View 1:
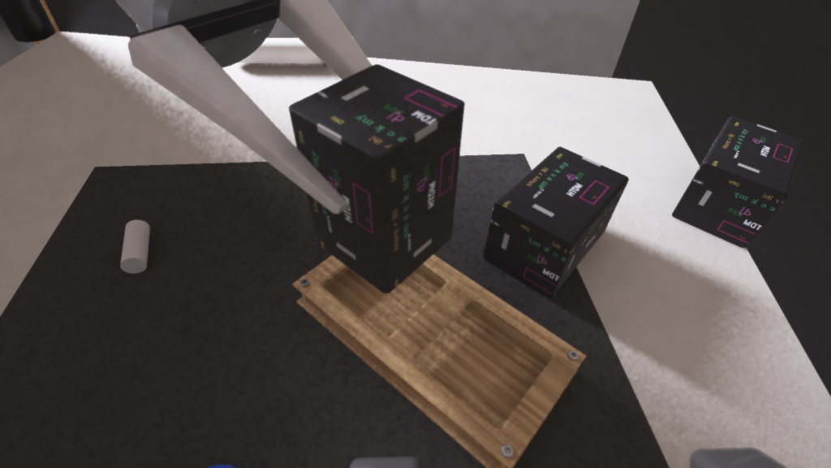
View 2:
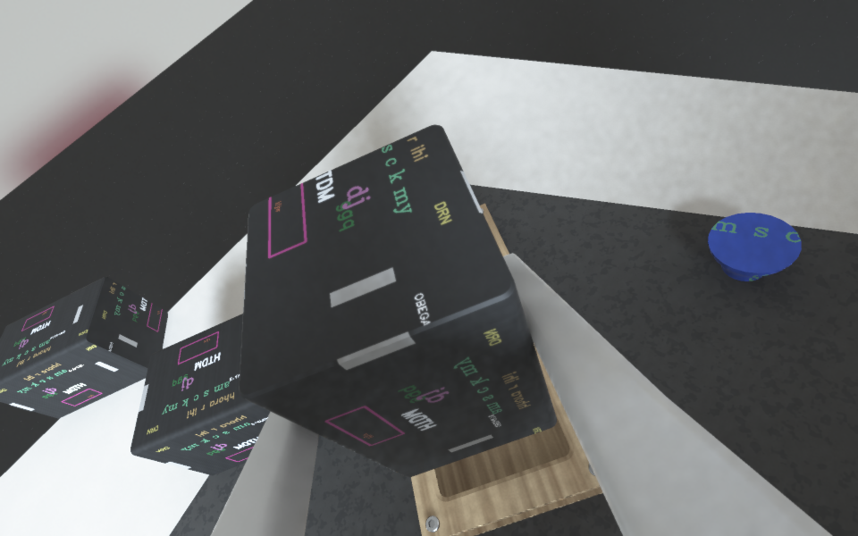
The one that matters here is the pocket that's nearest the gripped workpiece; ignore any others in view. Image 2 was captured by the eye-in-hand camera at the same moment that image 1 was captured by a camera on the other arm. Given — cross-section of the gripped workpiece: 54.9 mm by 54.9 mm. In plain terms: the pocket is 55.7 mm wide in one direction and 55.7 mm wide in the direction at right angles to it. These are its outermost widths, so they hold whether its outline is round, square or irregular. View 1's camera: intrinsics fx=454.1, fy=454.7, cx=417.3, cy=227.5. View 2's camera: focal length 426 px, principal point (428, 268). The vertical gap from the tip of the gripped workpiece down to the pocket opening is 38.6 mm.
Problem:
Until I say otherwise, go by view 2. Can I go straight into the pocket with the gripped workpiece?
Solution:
Yes. It's lined up and straight, so slide it straight in.
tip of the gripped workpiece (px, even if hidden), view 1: (384, 239)
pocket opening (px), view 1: (385, 282)
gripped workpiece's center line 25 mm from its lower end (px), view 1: (383, 206)
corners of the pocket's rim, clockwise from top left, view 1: (320, 284), (383, 236), (448, 280), (386, 338)
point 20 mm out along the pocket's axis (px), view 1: (384, 261)
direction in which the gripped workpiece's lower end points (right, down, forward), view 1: [-0.01, 0.70, 0.71]
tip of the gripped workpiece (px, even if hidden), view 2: (457, 377)
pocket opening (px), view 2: (483, 409)
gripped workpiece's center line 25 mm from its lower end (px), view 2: (437, 350)
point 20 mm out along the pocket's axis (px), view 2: (471, 394)
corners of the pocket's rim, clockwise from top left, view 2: (413, 375), (520, 333), (572, 453), (440, 499)
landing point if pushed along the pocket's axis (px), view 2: (483, 409)
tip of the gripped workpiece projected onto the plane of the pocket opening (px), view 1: (385, 282)
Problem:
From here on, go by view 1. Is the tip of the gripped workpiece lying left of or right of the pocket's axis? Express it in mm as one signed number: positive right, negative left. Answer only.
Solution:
0.1
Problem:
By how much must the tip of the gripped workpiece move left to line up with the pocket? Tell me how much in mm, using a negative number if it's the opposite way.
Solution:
0.1
